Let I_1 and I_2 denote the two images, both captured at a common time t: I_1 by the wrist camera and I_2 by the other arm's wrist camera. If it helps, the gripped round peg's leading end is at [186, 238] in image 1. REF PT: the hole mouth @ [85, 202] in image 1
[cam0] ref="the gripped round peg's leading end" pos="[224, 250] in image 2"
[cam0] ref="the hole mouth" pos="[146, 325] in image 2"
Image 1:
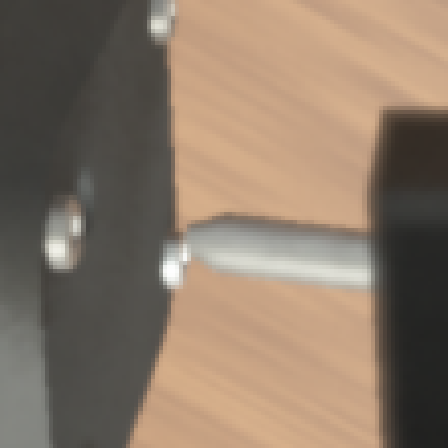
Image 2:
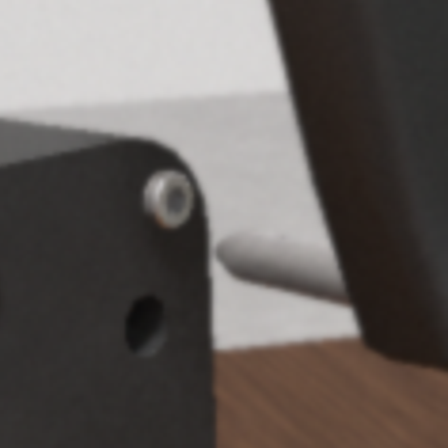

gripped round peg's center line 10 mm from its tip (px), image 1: [336, 257]
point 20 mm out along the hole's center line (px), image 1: [373, 204]
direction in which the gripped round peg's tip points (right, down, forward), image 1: [-0.99, -0.13, 0.02]
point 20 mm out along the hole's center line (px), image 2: [334, 364]
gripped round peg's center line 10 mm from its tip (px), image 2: [308, 270]
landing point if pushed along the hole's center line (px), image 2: [150, 237]
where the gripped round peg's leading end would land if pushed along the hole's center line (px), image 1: [64, 236]

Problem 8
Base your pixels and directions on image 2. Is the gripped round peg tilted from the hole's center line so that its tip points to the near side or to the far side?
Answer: far side

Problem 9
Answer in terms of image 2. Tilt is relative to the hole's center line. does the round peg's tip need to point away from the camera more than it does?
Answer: no

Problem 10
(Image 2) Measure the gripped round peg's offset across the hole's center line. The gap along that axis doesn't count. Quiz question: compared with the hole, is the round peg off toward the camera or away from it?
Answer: Toward it

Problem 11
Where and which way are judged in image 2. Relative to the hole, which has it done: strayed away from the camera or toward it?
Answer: toward

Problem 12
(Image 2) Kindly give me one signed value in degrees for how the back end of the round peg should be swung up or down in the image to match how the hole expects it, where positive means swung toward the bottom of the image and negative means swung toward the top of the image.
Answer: -2°

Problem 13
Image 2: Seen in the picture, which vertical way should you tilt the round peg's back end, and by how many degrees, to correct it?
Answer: Up, 2°

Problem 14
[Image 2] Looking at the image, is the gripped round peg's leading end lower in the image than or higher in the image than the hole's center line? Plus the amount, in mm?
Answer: 7 mm higher

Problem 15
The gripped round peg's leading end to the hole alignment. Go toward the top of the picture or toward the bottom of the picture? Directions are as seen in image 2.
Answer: down
